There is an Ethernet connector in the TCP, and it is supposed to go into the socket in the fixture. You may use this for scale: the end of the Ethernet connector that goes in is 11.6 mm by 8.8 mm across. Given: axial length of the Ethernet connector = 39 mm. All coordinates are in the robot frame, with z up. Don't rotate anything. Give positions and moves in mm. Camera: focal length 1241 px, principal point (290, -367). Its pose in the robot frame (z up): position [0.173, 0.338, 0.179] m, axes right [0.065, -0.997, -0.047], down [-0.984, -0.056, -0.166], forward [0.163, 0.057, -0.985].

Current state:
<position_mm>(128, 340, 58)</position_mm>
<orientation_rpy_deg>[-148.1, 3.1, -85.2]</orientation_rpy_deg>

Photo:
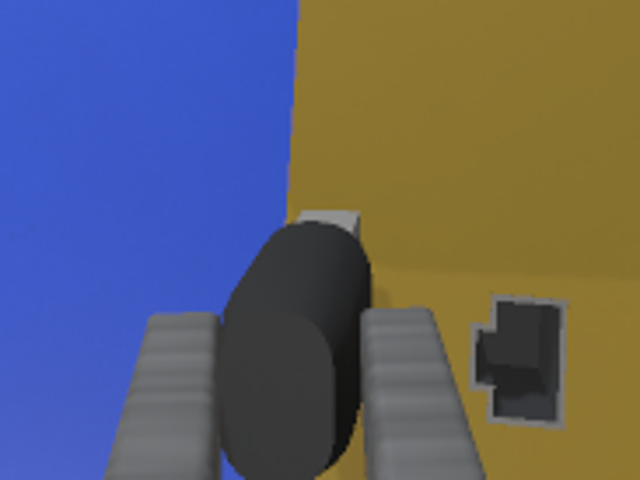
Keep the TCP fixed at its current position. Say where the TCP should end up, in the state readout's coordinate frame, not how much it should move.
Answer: (128, 340, 58)
